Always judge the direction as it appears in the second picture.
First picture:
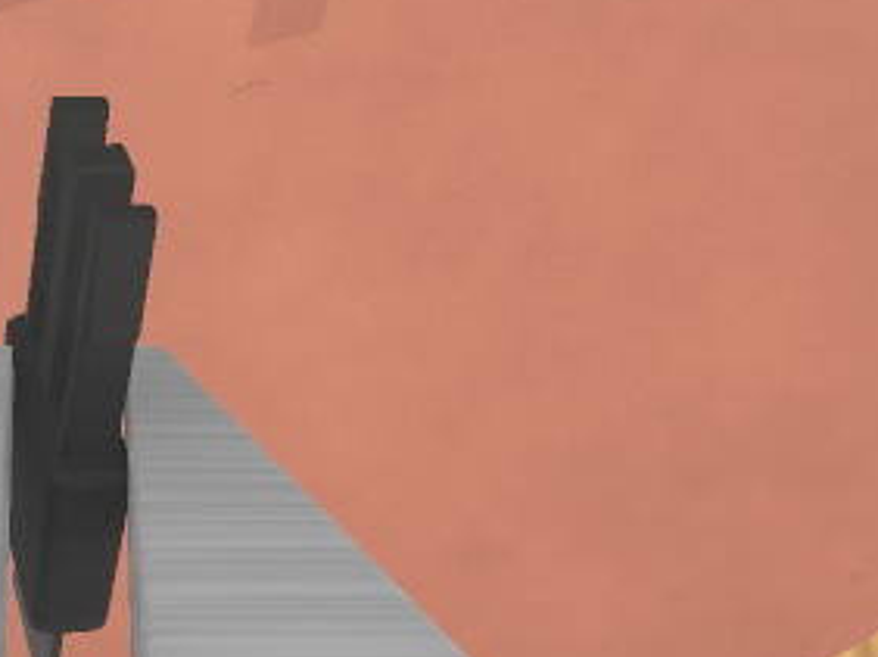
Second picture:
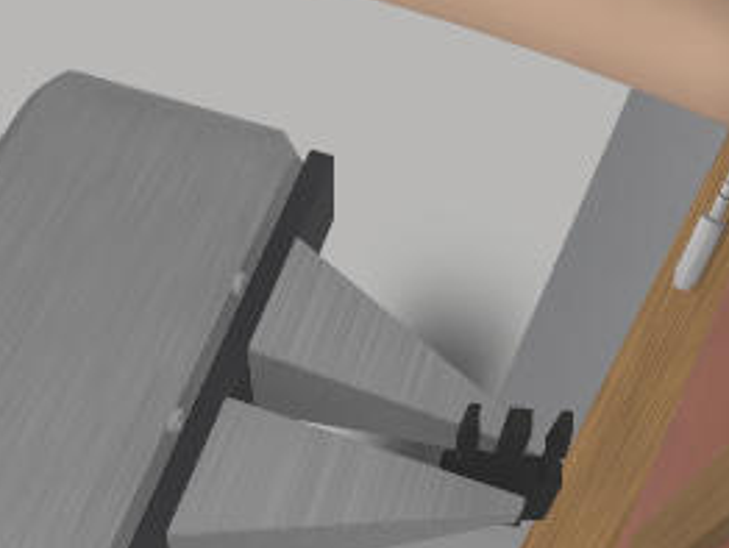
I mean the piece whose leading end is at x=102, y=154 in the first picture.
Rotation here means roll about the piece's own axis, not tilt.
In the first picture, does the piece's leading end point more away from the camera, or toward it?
Toward
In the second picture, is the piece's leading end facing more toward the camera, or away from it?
Toward
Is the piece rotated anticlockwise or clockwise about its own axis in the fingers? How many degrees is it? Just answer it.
12° anticlockwise
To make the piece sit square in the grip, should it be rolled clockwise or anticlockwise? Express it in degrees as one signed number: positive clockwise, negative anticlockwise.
12
